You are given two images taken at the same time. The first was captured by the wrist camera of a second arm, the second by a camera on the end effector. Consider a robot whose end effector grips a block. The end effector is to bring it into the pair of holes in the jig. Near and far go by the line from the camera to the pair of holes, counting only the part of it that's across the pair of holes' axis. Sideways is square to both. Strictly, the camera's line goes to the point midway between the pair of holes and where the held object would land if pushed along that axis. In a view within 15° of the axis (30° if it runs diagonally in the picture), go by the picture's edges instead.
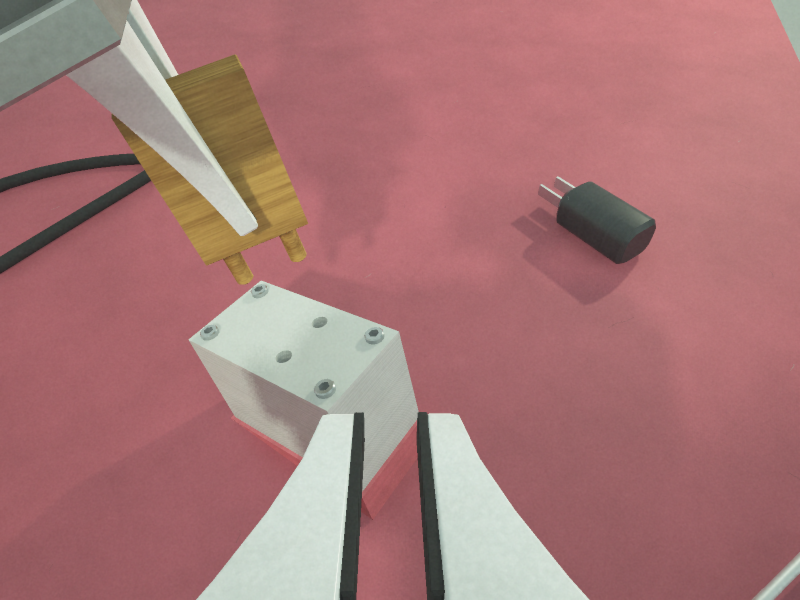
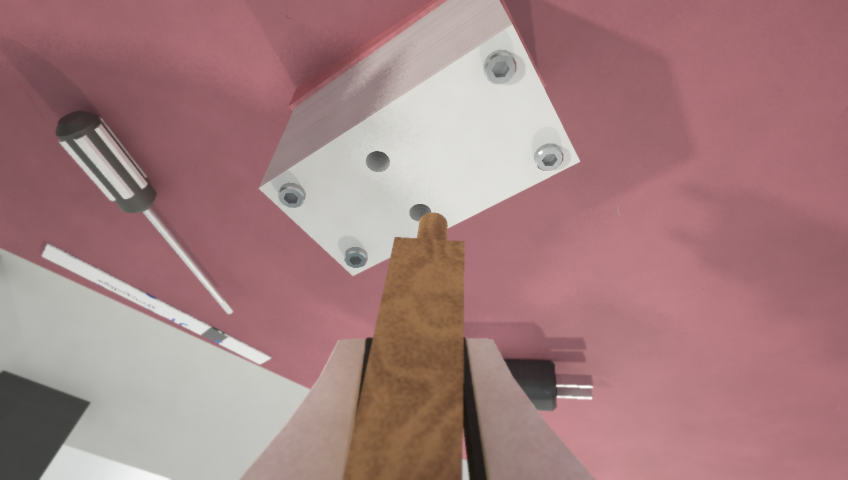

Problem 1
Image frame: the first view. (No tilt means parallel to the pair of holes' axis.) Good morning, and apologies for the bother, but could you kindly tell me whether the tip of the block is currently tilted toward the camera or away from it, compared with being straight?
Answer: Away
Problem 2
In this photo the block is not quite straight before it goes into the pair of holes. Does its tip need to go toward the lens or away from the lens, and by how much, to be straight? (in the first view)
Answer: Toward the lens, 5°
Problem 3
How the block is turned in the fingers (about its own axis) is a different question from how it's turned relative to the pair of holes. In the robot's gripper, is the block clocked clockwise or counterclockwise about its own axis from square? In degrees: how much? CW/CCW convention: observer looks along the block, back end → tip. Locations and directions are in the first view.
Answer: 0°
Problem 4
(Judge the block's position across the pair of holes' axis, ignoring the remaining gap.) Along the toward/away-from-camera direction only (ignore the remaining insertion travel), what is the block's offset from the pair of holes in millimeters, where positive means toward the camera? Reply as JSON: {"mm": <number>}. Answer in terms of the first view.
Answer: {"mm": -6.8}
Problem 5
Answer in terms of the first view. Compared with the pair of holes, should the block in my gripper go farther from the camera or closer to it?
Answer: It should go closer to the camera.
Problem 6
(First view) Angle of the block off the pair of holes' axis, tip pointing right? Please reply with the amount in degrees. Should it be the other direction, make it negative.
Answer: 4
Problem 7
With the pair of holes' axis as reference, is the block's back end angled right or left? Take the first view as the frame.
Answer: Left
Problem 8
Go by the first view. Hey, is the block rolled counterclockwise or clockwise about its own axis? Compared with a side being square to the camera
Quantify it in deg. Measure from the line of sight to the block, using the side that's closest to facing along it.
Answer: 5° clockwise
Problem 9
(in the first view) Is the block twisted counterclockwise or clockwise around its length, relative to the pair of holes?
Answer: Clockwise
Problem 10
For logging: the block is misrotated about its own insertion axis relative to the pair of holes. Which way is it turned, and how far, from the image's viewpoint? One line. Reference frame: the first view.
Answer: clockwise 34 degrees
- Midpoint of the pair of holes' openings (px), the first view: (302, 338)
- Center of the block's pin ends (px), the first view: (272, 268)
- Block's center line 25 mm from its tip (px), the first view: (238, 202)
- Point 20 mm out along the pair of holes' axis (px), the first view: (282, 292)
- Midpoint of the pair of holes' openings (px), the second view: (400, 188)
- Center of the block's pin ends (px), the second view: (432, 259)
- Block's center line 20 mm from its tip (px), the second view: (424, 338)
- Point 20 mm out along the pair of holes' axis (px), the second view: (397, 244)
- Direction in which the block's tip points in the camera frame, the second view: [0.08, -0.60, 0.80]
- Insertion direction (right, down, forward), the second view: [-0.02, -0.65, 0.76]
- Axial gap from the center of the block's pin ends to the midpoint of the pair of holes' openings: 24.7 mm
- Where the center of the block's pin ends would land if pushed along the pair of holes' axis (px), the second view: (428, 187)
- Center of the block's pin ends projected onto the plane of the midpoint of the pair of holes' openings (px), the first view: (296, 327)
